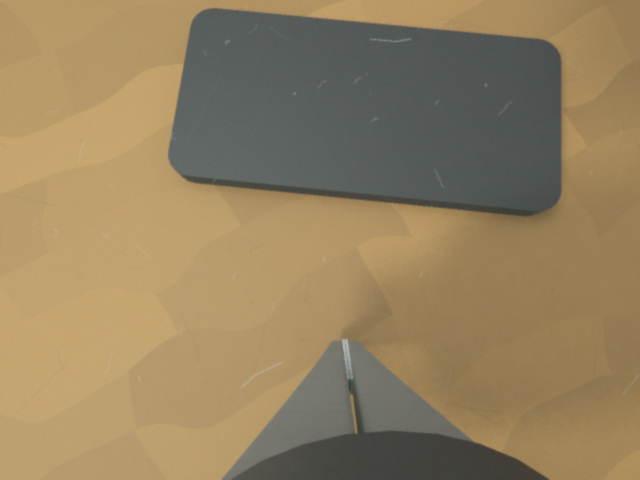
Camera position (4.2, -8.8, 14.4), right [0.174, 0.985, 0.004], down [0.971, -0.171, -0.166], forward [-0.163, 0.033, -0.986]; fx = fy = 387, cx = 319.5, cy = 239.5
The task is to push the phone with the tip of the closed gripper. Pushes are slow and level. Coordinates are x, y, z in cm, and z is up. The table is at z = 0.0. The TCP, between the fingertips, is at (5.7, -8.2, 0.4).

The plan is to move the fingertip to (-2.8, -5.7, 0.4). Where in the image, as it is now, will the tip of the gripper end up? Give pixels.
(366, 111)

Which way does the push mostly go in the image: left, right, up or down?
up

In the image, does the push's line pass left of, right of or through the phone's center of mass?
Through it

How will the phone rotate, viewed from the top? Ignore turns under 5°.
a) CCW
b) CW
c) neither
c

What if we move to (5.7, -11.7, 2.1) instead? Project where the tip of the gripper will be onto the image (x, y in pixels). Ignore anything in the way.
(233, 373)
